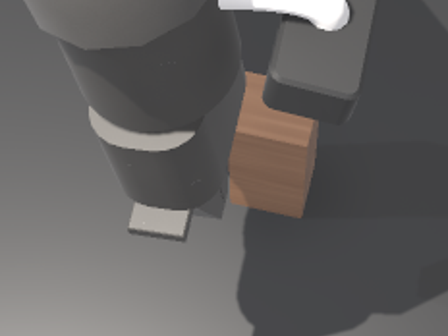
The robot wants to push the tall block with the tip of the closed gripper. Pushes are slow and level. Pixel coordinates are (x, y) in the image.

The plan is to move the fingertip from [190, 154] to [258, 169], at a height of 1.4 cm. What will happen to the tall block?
It slides along with almost no turn.

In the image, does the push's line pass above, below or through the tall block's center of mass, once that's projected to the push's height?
Through it
